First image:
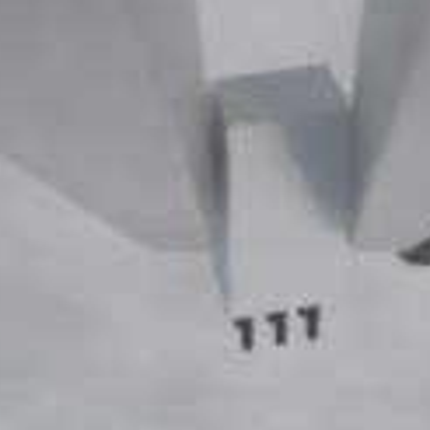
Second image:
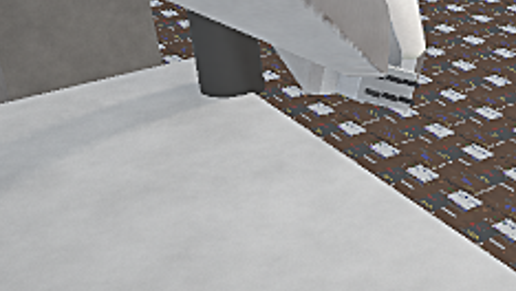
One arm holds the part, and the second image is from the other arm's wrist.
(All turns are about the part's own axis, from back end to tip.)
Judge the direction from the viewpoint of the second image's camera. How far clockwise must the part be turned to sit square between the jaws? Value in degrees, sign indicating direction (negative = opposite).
-15
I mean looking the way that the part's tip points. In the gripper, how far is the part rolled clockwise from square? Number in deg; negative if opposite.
-15
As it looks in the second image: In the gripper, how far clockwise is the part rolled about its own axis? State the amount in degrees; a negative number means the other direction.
15
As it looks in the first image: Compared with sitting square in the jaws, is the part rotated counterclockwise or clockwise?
counterclockwise
